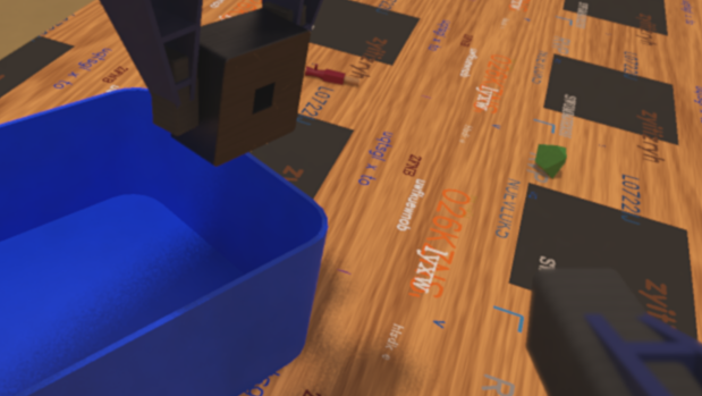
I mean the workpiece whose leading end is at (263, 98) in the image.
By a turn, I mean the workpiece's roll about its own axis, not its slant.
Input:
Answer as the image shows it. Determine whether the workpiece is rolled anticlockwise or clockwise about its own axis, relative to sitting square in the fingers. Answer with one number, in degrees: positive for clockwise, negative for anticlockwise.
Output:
4
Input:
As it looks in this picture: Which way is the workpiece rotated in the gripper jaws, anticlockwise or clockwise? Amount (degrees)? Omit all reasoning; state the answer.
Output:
clockwise, 4°
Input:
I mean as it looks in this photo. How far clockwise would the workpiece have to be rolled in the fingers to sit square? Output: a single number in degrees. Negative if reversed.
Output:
-4
